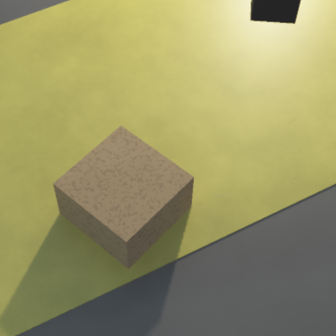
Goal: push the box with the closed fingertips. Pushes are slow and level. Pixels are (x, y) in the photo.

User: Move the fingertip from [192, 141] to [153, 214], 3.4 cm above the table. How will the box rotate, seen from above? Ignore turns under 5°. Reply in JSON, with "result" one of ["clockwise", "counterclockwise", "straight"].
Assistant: {"result": "clockwise"}
